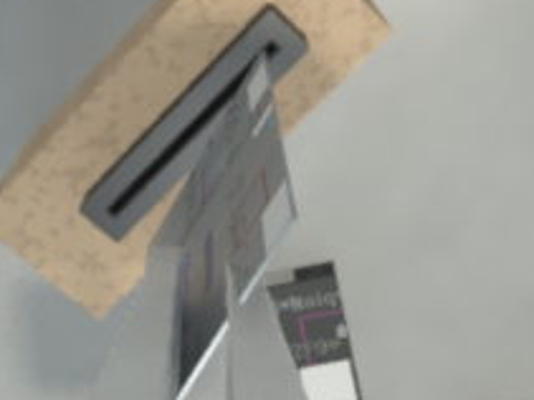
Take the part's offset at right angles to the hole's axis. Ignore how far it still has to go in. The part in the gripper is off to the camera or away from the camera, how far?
Away from the camera, 2.9 mm.

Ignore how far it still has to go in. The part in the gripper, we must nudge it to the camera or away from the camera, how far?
To the camera, 2.9 mm.

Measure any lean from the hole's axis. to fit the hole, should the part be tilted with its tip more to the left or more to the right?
right

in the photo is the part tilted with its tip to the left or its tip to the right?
left

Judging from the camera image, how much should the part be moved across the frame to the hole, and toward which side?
3.9 mm toward the left

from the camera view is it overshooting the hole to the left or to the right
to the right

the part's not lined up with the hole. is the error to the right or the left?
to the right

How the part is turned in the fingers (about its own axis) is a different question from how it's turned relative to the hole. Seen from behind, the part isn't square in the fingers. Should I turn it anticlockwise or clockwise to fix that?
anticlockwise

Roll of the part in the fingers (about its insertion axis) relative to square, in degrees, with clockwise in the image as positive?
29°

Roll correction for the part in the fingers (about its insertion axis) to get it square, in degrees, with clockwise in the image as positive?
-29°

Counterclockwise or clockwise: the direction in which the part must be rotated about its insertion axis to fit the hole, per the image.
clockwise

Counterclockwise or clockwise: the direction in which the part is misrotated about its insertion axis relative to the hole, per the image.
counterclockwise
